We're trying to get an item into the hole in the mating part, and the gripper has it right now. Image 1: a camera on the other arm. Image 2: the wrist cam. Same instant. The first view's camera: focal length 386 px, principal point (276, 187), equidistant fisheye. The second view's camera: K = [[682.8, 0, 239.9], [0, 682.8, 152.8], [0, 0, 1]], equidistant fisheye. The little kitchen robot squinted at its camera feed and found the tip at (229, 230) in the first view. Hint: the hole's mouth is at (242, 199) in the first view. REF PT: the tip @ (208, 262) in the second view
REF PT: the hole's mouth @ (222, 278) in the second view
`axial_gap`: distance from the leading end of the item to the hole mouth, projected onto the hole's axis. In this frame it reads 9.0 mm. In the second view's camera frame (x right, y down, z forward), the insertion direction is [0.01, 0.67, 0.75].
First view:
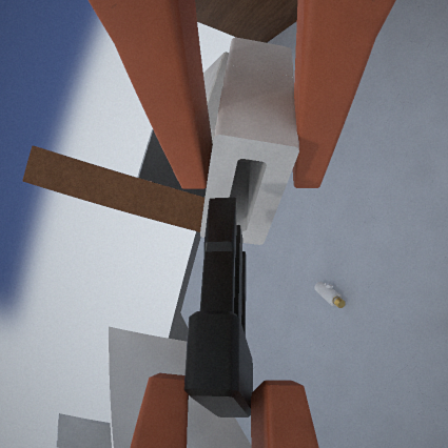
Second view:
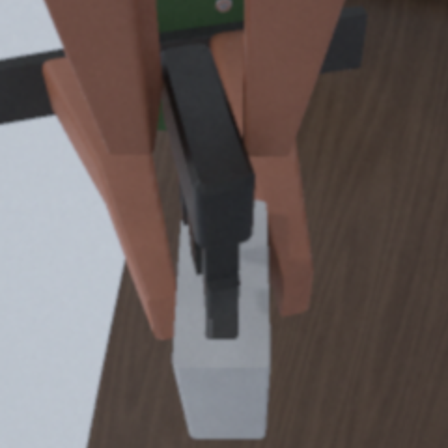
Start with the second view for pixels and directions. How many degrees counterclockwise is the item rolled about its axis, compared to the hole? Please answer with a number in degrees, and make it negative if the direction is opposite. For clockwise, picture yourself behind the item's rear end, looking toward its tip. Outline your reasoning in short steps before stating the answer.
Across its tip, its midline runs from (193, 265) to (223, 259)
Matched to the hole, that would run from (193, 262) to (223, 262)
So it's rolled about 15° counterclockwise
Answer: 15
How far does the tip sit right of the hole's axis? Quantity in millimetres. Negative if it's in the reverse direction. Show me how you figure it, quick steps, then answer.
Tip at (208, 262), hole at (222, 278)
Gap along the axis ≈ 9.0 mm
Pushed straight in, it lands at (210, 285)
Its miss has a component of 12.9 px left
Scale that way ≈ 4.76 px/mm
Offset = 12.9 / 4.76 = 2.7 mm
Answer: -2.7
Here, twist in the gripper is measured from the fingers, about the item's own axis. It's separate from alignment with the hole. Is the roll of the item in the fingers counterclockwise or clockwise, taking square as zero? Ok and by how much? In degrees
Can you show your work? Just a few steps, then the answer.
Across its tip, its midline runs from (193, 265) to (223, 259)
Square in the fingers, that would run from (193, 262) to (223, 262)
So it's rolled about 15° counterclockwise
Answer: 15 deg counterclockwise
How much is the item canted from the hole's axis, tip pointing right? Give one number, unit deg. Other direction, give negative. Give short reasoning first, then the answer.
Tip at (208, 262)
30 mm back along its center line: (204, 161)
If it were straight, that would be at (199, 163)
The difference has a component of 4.7 px right
At about 6.08 px/mm, that's 4.7 / 6.08 = 0.8 mm
Its rear end leans asin(0.8 / 30) = 2° that way, so its tip points left
Answer: -2
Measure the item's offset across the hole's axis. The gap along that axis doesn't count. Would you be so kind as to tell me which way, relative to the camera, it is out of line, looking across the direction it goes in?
Toward the camera
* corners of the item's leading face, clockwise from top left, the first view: (208, 198), (236, 197), (246, 256), (224, 257)
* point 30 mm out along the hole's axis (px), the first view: (236, 309)
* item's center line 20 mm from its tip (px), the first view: (226, 306)
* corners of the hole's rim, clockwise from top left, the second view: (208, 222), (239, 222), (238, 340), (204, 340)
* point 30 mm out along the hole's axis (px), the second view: (217, 189)
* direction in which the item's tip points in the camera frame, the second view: [-0.01, 0.67, 0.74]
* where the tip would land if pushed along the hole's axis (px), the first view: (231, 201)
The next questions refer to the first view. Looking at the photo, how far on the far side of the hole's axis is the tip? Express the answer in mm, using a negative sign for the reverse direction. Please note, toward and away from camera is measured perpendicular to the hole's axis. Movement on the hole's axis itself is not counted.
1.4
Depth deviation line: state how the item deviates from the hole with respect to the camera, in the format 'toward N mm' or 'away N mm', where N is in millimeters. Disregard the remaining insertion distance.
away 1.4 mm
